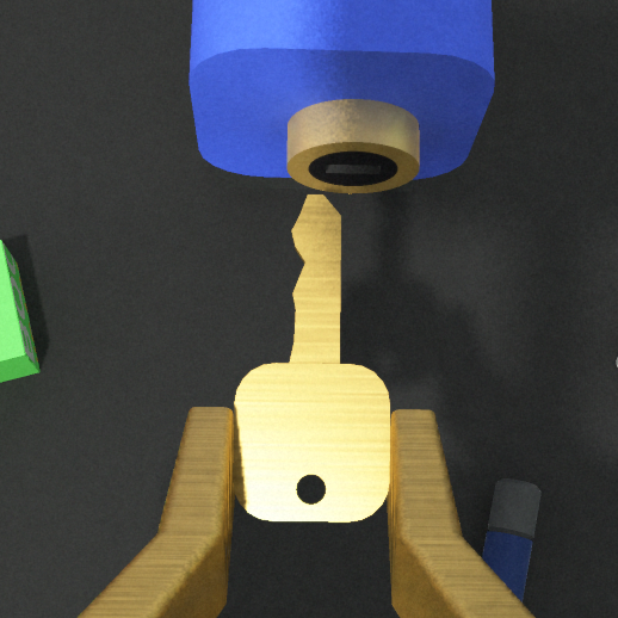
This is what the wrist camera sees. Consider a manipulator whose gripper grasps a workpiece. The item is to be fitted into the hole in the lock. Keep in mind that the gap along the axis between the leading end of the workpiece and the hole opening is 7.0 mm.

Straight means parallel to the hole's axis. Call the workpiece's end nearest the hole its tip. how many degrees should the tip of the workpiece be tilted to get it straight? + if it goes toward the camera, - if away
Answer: -8.6°
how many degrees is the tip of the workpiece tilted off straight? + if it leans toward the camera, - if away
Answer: +8.6°
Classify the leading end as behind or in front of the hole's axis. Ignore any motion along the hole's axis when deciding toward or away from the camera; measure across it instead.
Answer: in front
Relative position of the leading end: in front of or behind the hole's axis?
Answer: in front
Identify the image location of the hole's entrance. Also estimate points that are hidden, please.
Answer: (353, 169)
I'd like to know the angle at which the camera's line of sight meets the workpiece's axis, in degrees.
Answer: 77.2
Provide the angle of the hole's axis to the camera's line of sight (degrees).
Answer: 67.2
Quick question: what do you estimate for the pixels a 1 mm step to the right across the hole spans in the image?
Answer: 6.8
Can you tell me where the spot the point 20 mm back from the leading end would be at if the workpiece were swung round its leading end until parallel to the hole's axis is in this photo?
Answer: (313, 334)
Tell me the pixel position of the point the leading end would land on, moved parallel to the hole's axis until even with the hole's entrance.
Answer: (316, 150)
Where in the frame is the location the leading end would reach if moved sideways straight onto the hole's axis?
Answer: (353, 213)
